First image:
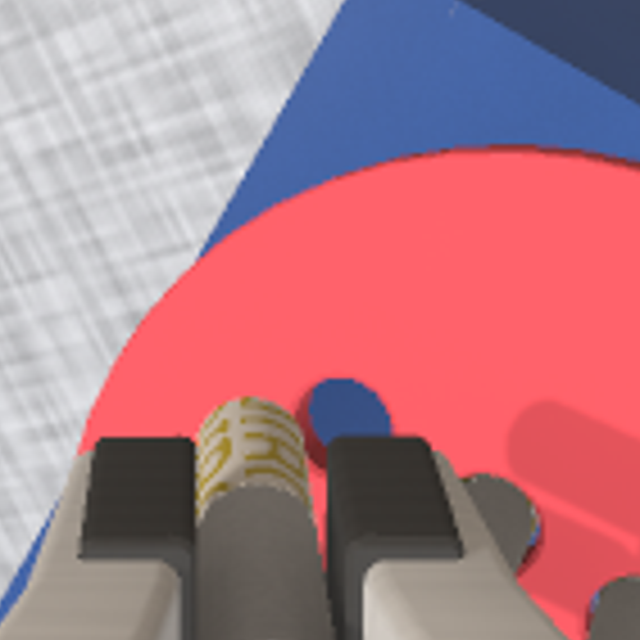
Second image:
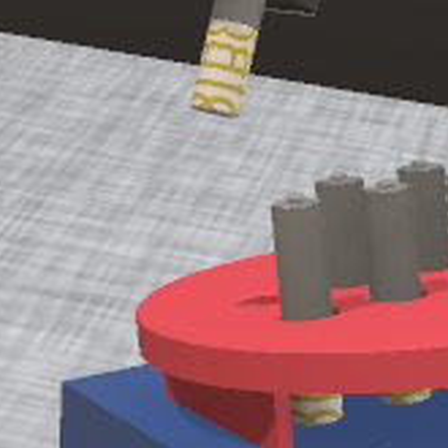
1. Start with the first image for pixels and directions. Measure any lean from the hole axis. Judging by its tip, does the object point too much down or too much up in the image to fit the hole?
up

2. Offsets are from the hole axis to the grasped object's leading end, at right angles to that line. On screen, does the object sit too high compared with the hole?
Yes

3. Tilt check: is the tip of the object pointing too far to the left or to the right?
left

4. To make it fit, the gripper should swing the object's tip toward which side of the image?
Right

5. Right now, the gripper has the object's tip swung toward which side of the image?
Left
